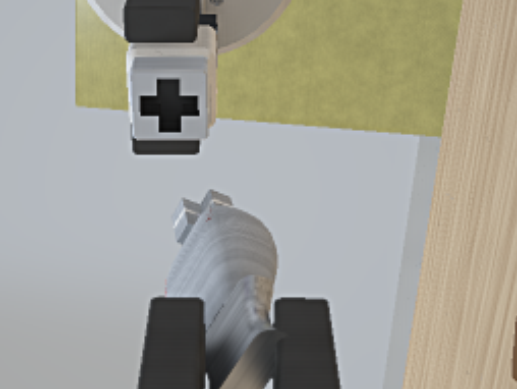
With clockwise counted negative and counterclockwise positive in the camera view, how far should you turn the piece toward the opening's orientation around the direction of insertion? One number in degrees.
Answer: +28.9°
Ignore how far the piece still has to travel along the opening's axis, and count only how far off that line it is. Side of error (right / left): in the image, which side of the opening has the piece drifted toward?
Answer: Right
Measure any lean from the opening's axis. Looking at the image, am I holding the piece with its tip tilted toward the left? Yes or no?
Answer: Yes
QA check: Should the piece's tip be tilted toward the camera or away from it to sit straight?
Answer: The tip should be tilted 1.6° toward the camera.
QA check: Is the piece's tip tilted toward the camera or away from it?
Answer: The tip is tilted 1.6° away from the camera.
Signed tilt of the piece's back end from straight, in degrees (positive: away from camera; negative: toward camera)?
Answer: -1.6°
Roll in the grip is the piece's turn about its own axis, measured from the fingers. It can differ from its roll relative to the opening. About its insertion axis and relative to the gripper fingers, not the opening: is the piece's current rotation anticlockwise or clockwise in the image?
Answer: clockwise
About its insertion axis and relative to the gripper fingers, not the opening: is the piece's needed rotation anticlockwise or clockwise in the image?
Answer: anticlockwise
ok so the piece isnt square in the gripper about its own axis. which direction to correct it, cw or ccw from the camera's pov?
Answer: ccw
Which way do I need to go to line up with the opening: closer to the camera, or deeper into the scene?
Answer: Closer to the camera.
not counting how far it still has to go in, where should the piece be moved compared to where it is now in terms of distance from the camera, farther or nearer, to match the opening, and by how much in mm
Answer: nearer, 8.8 mm
